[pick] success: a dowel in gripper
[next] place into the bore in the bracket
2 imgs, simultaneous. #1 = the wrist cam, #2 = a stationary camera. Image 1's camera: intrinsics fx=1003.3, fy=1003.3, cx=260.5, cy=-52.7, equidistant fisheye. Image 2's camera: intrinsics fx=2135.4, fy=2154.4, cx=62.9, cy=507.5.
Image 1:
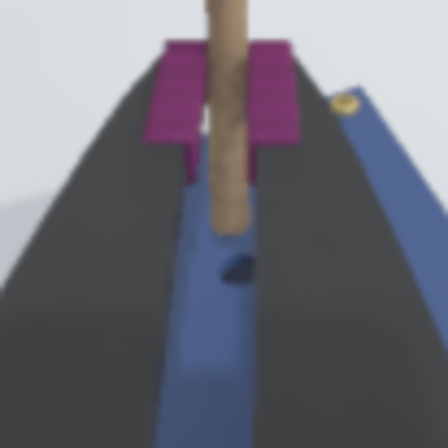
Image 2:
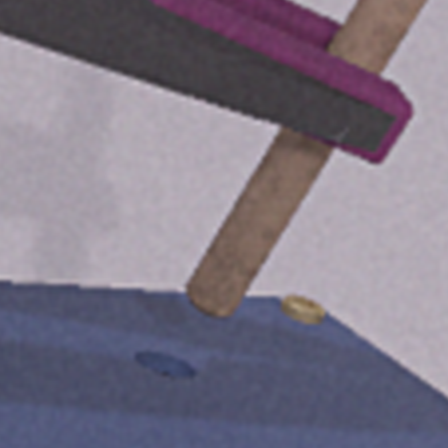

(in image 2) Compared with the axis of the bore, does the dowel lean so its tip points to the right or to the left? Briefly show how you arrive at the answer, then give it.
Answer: Tip at (204, 307)
30 mm back along its center line: (348, 71)
If it were straight, that would be at (288, 39)
The difference has a component of 66.4 px to the right
At about 9.71 px/mm, that's 66.4 / 9.71 = 6.8 mm
Its tail end leans asin(6.8 / 30) = 13° that way, so its tip points to the left
Final answer: Left
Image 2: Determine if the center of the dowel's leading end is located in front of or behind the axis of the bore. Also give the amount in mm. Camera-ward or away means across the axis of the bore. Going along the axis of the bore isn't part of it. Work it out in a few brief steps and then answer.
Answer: Image 2: tip at (204, 307), bore at (165, 364)
Image 1: tip at (230, 228), bore at (239, 270)
Let g be the gap along the axis, d the offset away from image 2's camera, and s the offset to the right in image 2
s ≈ 2.2 mm
In image 2 it looks 7.2 mm out along the axis: 0.95 g + 0.33 d = 7.2
In image 1 it looks 0.2 mm across the axis (right is positive): -0.82 d + 0.57 s = 0.2
Solving: g = 7.1 mm, d = 1.3 mm
Final answer: 1.3 mm behind
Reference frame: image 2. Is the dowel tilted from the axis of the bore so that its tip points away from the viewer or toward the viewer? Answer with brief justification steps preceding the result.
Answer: If it were straight, the dowel would be seen about 73° from end-on
It's seen about 69° from end-on
Its tail end leans 73 - 69 = 4° toward the viewer, so its tip points away from the viewer
Final answer: Away
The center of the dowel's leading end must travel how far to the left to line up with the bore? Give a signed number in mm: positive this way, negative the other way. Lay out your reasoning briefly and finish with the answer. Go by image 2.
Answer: Tip at (204, 307), bore at (165, 364)
Gap along the axis ≈ 7.2 mm
Pushed straight in, it lands at (185, 367)
Its miss has a component of 19.8 px to the right
Scale that way ≈ 9.08 px/mm
Offset = 19.8 / 9.08 = 2.2 mm
Final answer: +2.2
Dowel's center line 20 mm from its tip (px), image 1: (228, 119)
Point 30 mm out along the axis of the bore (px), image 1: (203, 129)
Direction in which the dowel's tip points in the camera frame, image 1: [0.00, 0.95, 0.31]
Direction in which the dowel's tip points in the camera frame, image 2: [-0.46, 0.76, 0.46]
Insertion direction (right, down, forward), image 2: [-0.26, 0.88, 0.40]
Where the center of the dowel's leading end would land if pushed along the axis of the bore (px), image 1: (237, 259)
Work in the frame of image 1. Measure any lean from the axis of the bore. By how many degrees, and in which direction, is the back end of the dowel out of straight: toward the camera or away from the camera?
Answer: 9°, away from the camera
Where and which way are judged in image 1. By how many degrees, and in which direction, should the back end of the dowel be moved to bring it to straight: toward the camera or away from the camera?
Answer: 9°, toward the camera
